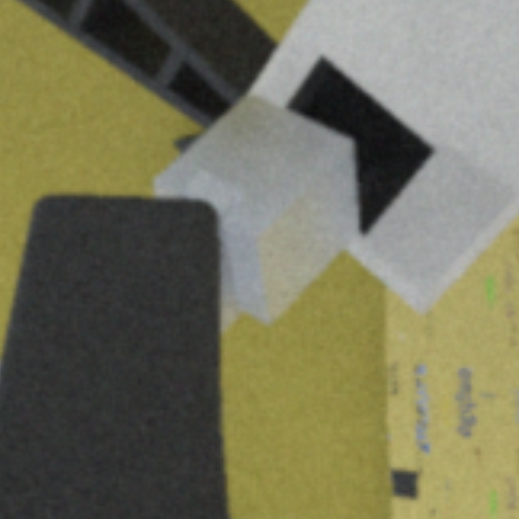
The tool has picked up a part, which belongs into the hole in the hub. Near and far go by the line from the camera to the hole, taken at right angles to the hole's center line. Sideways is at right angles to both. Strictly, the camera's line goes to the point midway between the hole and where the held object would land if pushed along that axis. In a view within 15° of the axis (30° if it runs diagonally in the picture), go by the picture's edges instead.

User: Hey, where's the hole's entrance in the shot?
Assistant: [343, 147]
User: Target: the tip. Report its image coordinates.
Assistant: [307, 159]
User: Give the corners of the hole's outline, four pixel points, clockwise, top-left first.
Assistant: [321, 53], [436, 150], [364, 236], [258, 144]
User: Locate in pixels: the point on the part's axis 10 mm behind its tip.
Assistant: [245, 220]
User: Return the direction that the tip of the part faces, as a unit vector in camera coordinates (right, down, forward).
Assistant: [0.67, -0.58, 0.46]
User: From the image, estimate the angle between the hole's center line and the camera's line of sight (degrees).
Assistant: 40
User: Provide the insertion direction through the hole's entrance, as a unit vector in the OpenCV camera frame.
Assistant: [0.59, -0.42, 0.69]
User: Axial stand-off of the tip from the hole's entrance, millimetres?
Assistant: 2.5 mm
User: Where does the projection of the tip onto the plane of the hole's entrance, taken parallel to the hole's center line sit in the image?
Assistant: [319, 148]
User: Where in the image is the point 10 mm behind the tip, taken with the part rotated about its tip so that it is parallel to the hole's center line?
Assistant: [256, 205]
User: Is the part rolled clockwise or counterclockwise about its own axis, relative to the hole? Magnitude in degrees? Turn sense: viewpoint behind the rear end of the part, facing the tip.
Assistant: 26° counterclockwise
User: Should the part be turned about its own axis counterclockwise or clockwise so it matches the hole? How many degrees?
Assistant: 26° clockwise
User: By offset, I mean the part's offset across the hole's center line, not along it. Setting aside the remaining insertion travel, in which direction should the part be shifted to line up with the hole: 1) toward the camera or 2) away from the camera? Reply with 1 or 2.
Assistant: 1
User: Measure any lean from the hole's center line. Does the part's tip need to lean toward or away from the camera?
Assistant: It needs to lean away from the camera.
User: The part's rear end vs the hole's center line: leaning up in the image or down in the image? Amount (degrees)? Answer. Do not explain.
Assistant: 2° down
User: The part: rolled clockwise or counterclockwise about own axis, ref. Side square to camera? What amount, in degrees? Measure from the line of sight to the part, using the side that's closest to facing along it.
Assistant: 33° counterclockwise
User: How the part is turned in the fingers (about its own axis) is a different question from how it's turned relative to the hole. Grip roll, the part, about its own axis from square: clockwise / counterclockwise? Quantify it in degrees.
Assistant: 1° clockwise
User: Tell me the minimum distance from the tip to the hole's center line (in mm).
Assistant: 3.0
